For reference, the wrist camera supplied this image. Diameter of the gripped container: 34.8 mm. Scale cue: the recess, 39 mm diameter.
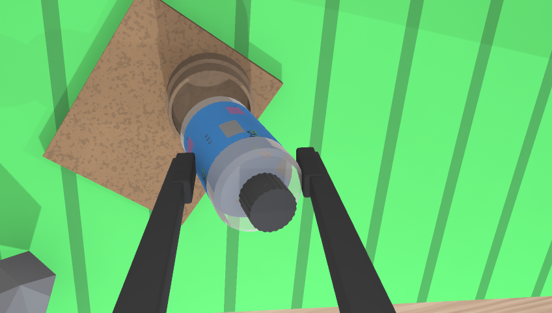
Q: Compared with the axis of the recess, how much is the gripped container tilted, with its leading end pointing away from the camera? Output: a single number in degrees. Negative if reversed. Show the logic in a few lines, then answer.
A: Leading end at [216, 130]
50 mm back along its center line: [251, 179]
If it were straight, that would be at [221, 178]
The difference has a component of 5.5 px further from the camera
At about 2.34 px/mm, that's 5.5 / 2.34 = 2.4 mm
Its tail end leans asin(2.4 / 50) = 3° that way, so its leading end points nearer to the camera
So: -3
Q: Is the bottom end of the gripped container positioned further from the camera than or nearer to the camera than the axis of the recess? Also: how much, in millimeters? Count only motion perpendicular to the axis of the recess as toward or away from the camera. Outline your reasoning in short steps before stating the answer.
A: Leading end at [216, 130], recess at [211, 113]
Gap along the axis ≈ 14.6 mm
Pushed straight in, it lands at [215, 119]
Its miss has a component of 6.8 px further from the camera
Scale that way ≈ 1.91 px/mm
Offset = 6.8 / 1.91 = 3.6 mm
So: further, 3.6 mm
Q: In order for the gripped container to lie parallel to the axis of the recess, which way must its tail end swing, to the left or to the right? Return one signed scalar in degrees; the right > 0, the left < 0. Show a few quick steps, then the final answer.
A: Leading end at [216, 130]
50 mm back along its center line: [251, 179]
If it were straight, that would be at [221, 178]
The difference has a component of 29.3 px to the right
At about 2.64 px/mm, that's 29.3 / 2.64 = 11.1 mm
Its tail end leans asin(11.1 / 50) = 13° that way, so its leading end points to the left
So: -13
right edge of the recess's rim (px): [250, 109]
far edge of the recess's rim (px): [215, 148]
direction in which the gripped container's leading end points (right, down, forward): [-0.37, -0.42, 0.83]
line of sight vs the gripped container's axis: 27°
